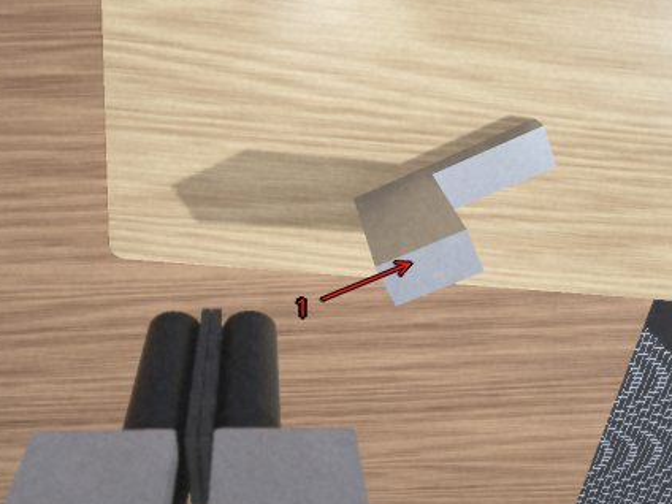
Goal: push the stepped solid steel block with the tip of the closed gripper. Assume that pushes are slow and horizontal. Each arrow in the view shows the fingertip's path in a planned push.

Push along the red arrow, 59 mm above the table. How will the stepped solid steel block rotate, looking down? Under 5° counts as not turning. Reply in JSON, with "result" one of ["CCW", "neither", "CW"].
{"result": "neither"}
